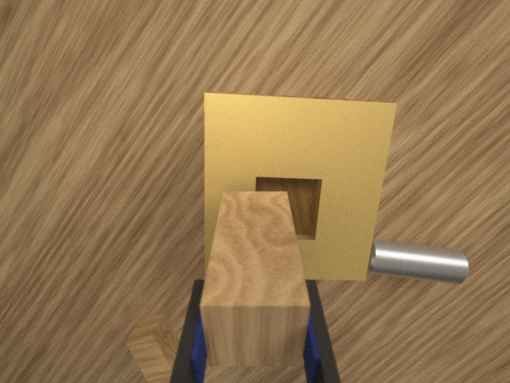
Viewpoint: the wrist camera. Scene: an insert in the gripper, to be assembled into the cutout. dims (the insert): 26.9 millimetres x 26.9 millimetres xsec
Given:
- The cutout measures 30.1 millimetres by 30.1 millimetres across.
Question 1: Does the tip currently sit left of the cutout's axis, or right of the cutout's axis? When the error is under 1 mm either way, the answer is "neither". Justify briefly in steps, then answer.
Tip at [255, 217], cutout at [286, 209]
Gap along the axis ≈ 4.9 mm
Pushed straight in, it lands at [254, 213]
Its miss has a component of 31.9 px left
Scale that way ≈ 2.15 px/mm
Offset = 31.9 / 2.15 = 14.8 mm
Final answer: Left

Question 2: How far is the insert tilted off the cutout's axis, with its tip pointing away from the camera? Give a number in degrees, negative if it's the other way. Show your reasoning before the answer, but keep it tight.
If it were straight, the insert would be seen about 21° from end-on
It's seen about 35° from end-on
Its back end leans 35 - 21 = 14° away from the camera, so its tip points towards the camera
Final answer: -14

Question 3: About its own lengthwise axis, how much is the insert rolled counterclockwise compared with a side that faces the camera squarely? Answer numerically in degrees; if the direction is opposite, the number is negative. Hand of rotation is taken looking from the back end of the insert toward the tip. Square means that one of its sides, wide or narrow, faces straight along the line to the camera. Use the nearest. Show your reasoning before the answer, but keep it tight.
Across its tip, its midline runs from [225, 217] to [285, 217]
Square to the camera, that would run from [225, 217] to [285, 217]
So it's rolled about 0°
Final answer: 0

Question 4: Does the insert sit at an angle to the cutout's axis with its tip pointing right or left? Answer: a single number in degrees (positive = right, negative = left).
6

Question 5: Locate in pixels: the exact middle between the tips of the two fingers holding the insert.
[255, 295]

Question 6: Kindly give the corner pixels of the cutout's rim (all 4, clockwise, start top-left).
[256, 176], [322, 179], [315, 240], [252, 238]

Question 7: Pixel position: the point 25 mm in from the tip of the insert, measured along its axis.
[255, 256]

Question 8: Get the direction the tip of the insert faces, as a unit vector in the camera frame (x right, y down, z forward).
[0.00, -0.51, 0.86]

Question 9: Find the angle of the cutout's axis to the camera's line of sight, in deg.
21

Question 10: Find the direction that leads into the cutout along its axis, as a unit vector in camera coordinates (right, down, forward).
[-0.04, -0.27, 0.96]

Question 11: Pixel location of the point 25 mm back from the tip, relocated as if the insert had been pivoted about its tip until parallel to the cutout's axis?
[257, 242]
